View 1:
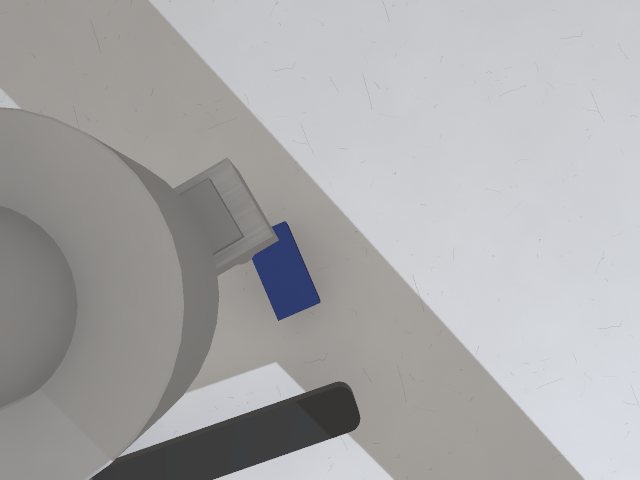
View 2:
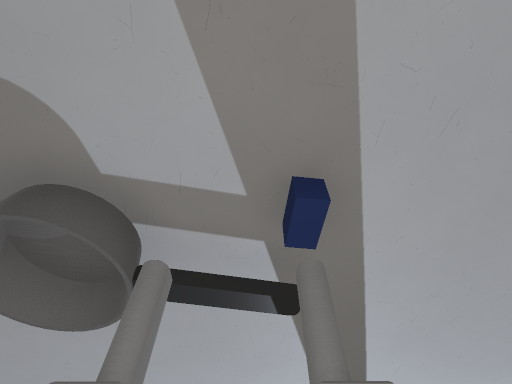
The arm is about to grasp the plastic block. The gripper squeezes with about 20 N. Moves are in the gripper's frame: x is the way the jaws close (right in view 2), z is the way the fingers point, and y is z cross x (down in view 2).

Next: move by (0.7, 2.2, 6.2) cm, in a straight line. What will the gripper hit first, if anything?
The plastic block

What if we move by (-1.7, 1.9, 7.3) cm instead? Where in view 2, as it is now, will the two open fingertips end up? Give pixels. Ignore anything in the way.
(175, 211) and (261, 211)

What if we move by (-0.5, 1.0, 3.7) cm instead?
(179, 235) and (280, 235)
